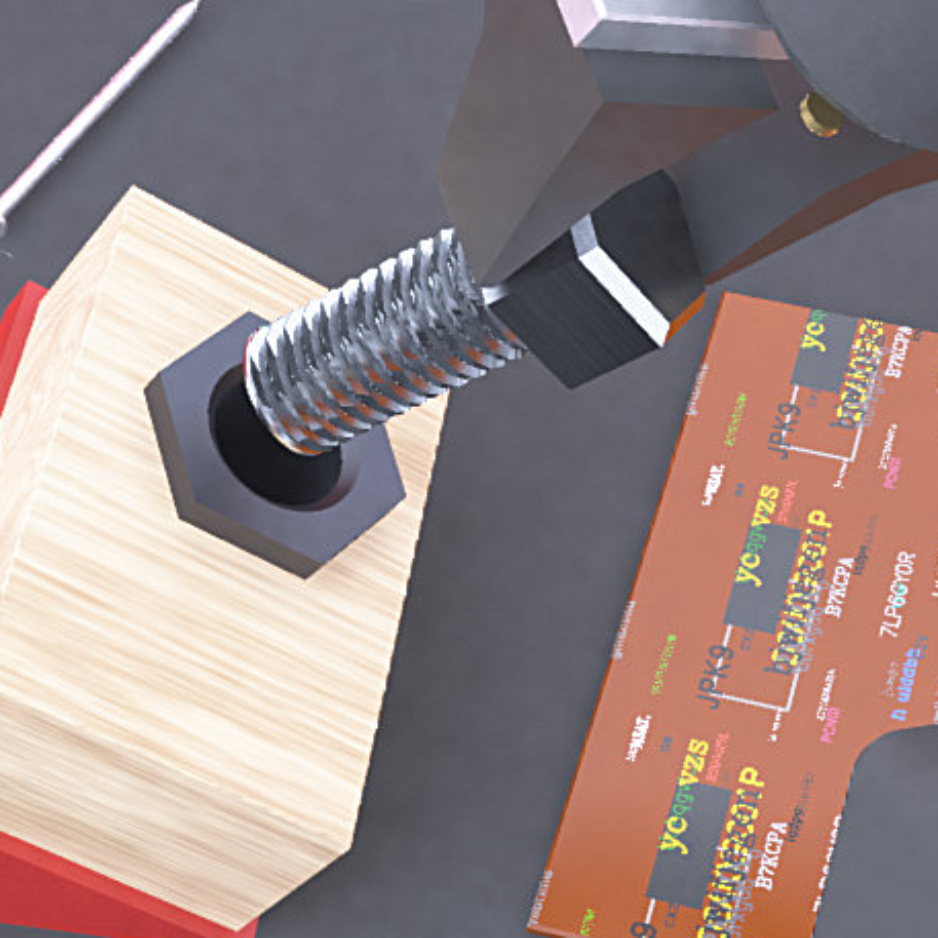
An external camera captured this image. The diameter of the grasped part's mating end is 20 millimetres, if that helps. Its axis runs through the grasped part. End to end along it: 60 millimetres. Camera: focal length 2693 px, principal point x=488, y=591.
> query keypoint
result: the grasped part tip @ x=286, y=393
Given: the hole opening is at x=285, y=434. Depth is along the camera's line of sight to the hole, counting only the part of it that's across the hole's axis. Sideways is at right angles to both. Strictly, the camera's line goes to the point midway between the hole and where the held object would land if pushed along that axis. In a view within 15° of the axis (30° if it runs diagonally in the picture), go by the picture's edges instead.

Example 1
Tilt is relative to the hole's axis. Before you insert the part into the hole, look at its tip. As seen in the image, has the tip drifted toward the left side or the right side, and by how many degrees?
The left side, 16 degrees
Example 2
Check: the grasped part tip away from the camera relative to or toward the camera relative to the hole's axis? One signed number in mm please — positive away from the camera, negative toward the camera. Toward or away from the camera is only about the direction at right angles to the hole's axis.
-7.2
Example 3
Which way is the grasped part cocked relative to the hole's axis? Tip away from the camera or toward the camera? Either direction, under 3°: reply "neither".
toward
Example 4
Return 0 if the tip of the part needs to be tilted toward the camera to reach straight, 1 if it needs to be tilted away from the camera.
1
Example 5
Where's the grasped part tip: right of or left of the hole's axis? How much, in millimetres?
4.1 mm left
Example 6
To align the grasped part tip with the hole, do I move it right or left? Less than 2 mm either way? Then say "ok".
right
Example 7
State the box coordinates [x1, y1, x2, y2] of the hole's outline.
[220, 371, 348, 499]
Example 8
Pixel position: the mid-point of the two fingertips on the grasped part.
x=572, y=233
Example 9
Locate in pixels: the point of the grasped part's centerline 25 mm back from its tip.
x=426, y=321
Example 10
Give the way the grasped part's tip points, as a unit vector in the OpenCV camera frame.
[-0.80, 0.35, 0.49]
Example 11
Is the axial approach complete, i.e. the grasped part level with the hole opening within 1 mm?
no
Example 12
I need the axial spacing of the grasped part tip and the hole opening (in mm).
14.5
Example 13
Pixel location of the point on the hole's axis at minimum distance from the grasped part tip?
x=333, y=386
